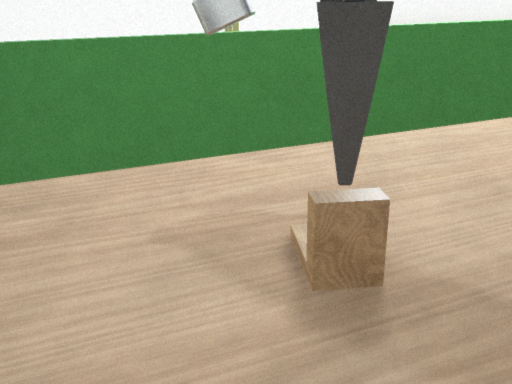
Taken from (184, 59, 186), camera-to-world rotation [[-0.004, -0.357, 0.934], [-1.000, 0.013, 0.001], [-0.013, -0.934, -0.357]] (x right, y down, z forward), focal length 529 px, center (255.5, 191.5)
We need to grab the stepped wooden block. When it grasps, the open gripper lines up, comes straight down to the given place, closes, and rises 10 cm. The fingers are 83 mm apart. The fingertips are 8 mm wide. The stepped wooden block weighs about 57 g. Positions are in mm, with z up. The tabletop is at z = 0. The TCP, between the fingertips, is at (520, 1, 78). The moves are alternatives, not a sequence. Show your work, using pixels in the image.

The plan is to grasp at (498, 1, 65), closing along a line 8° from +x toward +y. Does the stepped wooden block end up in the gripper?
Open fingertips: (330, 172) and (371, 218)
Their height above the table: 65 mm
Way in: clear.
Between the pads: nothing. They close 2 mm short of it.
Answer: No.

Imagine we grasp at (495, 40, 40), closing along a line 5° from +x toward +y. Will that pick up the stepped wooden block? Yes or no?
Open fingertips: (278, 206) and (296, 260)
Their height above the table: 40 mm
Way in: clear.
Between the pads: nothing. They close 12 mm to the side of it.
Answer: No
